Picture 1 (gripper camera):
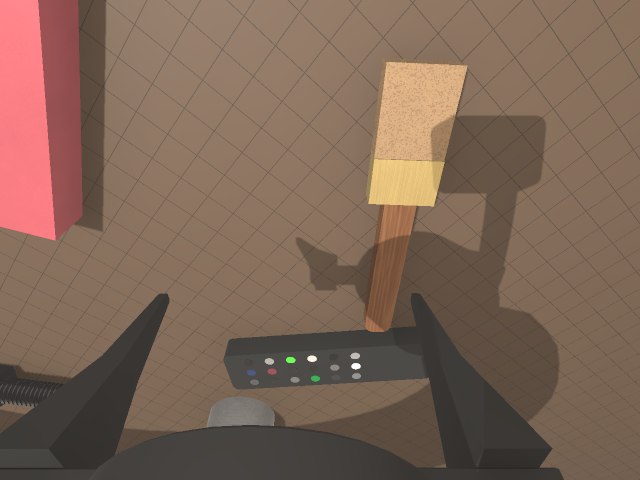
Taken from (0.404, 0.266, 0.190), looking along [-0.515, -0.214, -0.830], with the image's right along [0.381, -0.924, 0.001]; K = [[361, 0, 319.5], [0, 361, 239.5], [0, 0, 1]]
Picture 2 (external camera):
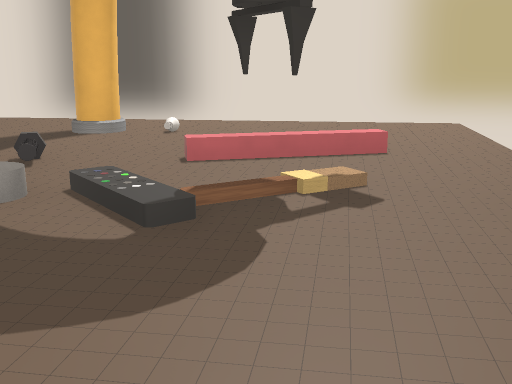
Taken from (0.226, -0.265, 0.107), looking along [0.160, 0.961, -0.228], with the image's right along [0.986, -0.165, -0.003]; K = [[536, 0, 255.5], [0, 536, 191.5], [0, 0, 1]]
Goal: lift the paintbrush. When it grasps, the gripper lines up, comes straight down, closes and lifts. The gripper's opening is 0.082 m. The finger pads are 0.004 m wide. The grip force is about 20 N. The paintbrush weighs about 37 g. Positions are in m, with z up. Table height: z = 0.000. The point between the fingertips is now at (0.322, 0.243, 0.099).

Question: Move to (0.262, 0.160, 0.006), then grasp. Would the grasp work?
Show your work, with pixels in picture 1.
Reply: Open fingertips: (322, 297) and (442, 297)
Their height above the table: 0.006 m
Way in: clear.
The fingers overlap it by 0.006 m from their tips.
Width at the pads: 0.017 m
Once gripped, the pads press on it head-on.
Weight: about 37 g
Center of mass: (398, 203), 0.073 m horizontally from the middle of where it's gripped
The pads can hold that.
Answer: Yes
